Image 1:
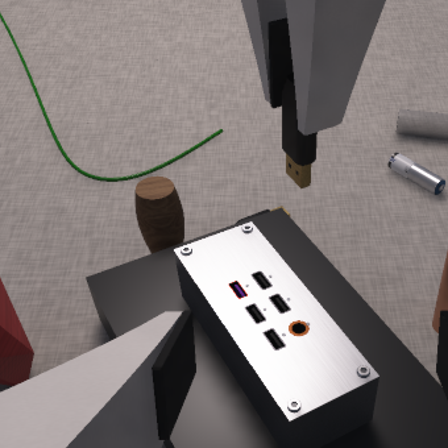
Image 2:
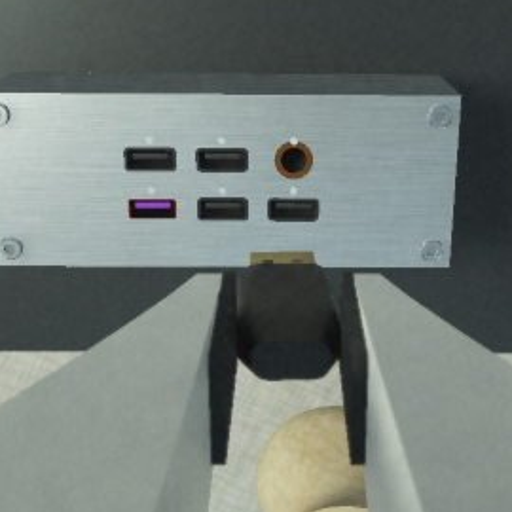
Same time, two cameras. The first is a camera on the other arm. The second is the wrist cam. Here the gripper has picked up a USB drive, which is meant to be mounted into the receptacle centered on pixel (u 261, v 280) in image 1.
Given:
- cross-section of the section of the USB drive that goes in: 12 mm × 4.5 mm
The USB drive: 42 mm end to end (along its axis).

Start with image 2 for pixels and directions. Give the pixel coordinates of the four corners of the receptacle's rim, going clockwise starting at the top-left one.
(126, 150), (173, 150), (173, 169), (127, 168)
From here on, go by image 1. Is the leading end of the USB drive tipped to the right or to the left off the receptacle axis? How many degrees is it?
left, 0.7°
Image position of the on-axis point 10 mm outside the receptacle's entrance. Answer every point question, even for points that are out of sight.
(260, 266)
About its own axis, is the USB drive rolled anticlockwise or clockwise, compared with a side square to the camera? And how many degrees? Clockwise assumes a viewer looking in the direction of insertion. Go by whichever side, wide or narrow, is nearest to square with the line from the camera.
anticlockwise, 31.7°
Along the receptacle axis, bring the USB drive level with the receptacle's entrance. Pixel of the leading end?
(297, 322)
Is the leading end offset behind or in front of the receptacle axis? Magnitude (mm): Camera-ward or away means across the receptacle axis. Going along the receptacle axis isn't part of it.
in front, 31 mm
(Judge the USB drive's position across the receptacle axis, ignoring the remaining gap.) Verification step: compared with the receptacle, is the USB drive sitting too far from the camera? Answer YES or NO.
NO
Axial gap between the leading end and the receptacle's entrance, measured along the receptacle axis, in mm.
87 mm
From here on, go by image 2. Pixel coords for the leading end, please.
(281, 262)
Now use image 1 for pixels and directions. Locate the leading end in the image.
(298, 179)
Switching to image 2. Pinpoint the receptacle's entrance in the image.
(150, 159)
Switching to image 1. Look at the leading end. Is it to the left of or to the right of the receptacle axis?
right
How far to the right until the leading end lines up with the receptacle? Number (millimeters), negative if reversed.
-18
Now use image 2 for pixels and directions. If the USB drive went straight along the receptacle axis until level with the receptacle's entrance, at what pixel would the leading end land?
(280, 155)
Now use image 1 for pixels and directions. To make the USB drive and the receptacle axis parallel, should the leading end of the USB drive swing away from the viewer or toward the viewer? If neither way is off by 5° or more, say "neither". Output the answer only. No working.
neither
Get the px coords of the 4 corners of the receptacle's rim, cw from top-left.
(251, 274), (260, 271), (271, 285), (262, 289)
